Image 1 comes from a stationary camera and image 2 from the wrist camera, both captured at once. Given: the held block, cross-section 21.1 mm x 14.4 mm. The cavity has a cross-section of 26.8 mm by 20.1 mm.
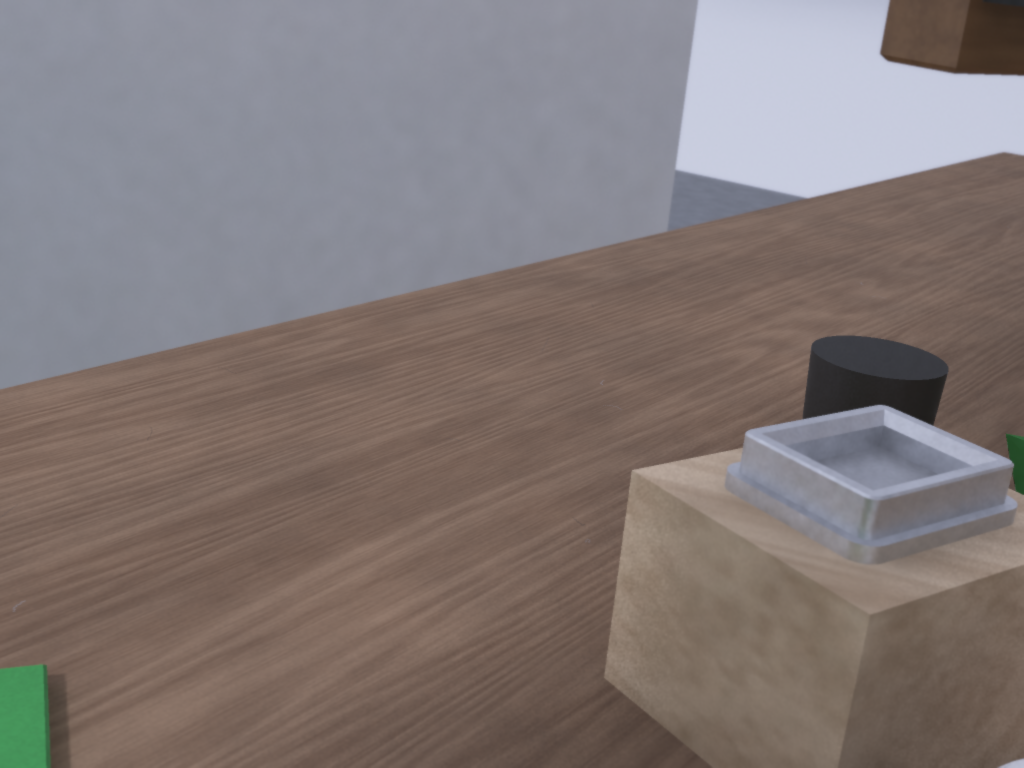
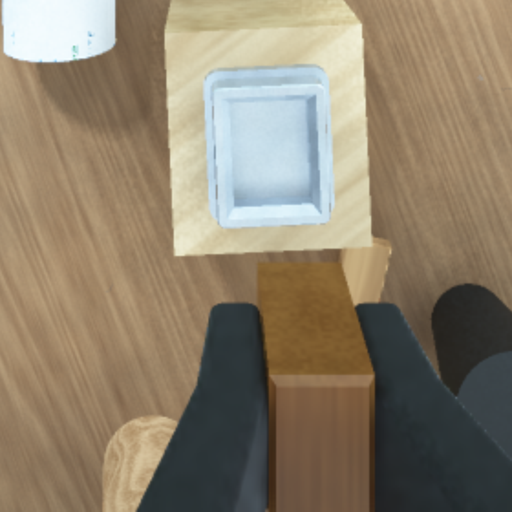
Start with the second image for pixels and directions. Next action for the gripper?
Roll the held block 3 deg anticlockwise, as seen from its tail end. Then push it straight in.

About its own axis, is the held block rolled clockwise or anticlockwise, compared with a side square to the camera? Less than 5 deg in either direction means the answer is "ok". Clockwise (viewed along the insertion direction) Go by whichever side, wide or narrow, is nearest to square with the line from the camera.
clockwise
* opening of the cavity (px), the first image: (879, 446)
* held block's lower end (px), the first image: (964, 68)
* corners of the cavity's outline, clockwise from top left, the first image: (778, 436), (885, 414), (980, 457), (871, 483)
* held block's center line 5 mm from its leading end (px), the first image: (971, 34)
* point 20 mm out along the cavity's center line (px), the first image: (902, 331)
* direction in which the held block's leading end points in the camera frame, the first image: [-0.09, 0.94, 0.34]
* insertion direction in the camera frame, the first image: [-0.09, 0.94, 0.34]
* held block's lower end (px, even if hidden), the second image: (298, 320)
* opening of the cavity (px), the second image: (271, 156)
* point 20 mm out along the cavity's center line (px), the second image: (278, 196)
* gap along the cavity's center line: 61.2 mm
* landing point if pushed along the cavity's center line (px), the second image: (269, 161)
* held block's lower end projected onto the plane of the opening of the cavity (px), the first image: (886, 446)
